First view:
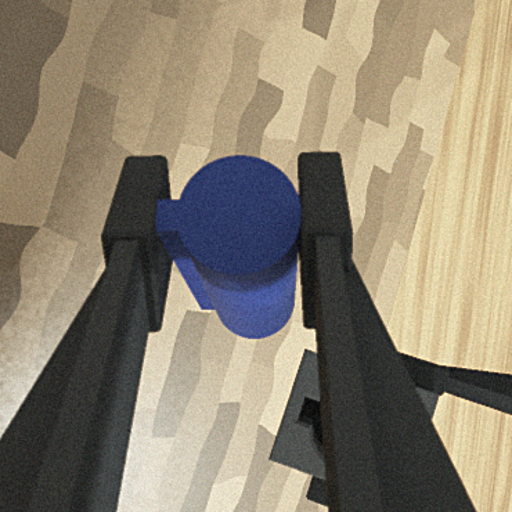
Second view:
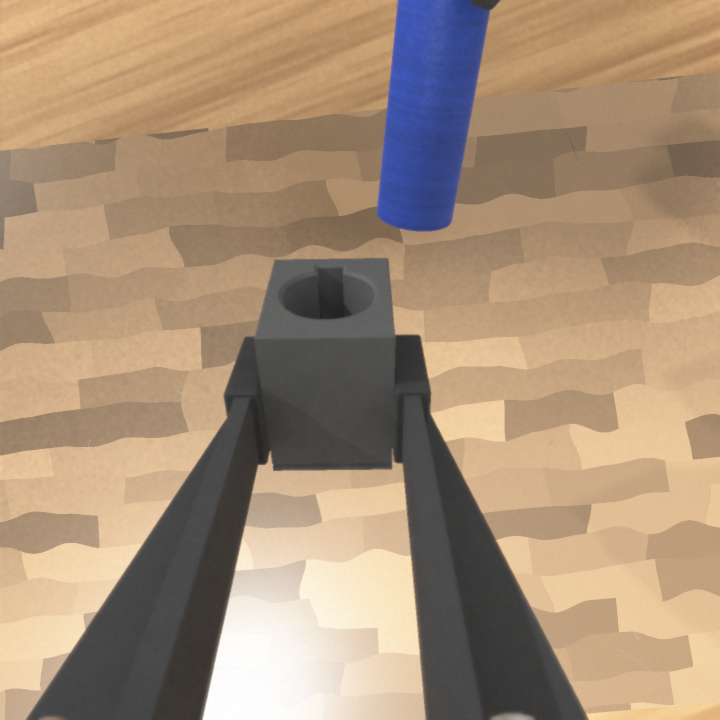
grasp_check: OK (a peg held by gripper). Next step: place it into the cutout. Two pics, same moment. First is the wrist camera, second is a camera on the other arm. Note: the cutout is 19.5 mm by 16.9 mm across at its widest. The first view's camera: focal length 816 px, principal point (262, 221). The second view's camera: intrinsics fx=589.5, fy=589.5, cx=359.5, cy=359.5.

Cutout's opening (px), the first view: (354, 427)
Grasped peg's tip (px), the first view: (254, 298)
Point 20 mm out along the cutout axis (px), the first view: (359, 433)
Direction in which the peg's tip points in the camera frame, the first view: [0.02, 0.27, 0.96]
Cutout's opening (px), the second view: (328, 292)
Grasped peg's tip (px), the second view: (414, 215)
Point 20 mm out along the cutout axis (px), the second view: (322, 184)
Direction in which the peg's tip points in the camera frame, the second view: [-0.08, 0.80, 0.60]
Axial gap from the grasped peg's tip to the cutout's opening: 4 mm
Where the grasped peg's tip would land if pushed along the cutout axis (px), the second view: (413, 230)
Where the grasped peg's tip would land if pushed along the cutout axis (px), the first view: (256, 300)

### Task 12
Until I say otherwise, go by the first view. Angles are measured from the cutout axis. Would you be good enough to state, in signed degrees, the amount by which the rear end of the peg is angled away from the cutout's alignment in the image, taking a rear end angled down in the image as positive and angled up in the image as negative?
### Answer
-5°

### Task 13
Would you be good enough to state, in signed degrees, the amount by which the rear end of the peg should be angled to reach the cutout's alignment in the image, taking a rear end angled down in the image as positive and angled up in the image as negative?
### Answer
+5°

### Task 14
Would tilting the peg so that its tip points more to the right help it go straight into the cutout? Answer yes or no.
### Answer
yes

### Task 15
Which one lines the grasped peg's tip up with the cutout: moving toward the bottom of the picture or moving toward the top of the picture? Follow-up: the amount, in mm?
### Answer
25 mm down

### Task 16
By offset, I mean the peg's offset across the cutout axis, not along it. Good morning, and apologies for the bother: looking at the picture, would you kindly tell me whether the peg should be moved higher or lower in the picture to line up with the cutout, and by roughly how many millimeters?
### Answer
Lower, by 25 mm

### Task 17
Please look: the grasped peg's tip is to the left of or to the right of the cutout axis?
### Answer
Left

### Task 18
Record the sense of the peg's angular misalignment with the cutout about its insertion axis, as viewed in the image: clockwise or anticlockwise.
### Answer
anticlockwise

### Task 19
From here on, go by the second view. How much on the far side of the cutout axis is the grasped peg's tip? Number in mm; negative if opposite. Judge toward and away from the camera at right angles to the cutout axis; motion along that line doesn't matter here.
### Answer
27
